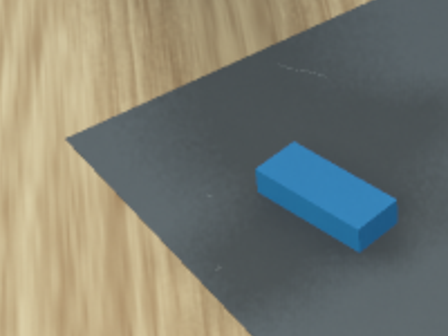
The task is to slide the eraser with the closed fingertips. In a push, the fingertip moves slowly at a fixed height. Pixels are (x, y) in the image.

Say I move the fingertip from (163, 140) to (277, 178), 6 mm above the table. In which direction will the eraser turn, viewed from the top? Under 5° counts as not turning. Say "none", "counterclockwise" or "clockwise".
none

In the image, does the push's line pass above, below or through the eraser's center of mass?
Through it

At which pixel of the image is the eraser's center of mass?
(326, 195)

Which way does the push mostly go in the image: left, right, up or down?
right
